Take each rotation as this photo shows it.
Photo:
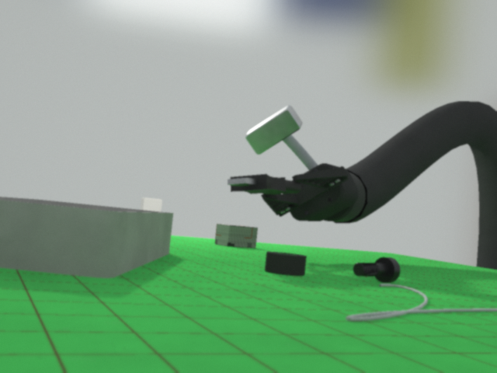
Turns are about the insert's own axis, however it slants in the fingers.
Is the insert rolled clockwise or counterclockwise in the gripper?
clockwise
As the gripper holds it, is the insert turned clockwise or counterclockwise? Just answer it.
clockwise
